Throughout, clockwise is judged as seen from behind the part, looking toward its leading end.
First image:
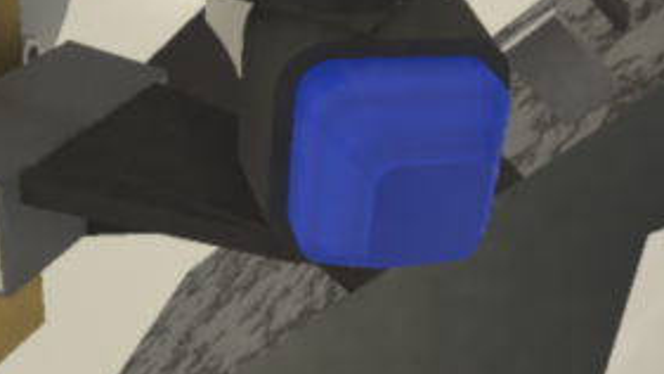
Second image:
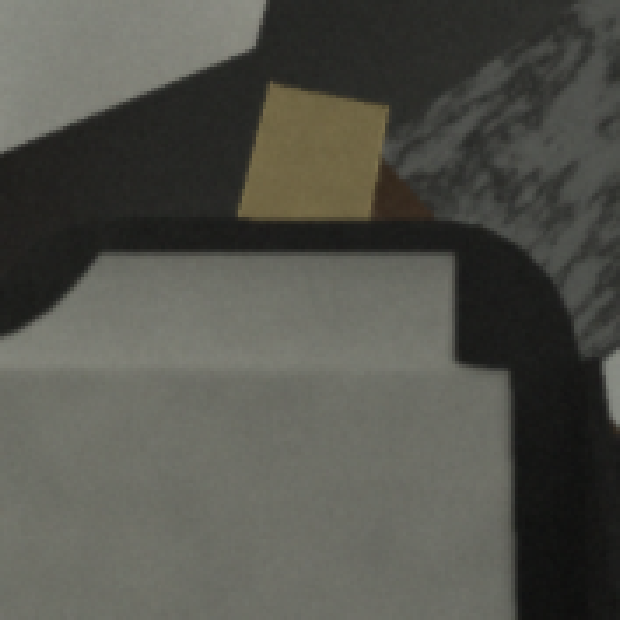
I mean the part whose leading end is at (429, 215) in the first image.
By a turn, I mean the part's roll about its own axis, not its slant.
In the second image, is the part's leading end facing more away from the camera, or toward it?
away
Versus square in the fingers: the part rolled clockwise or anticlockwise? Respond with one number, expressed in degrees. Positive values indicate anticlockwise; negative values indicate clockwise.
0.0
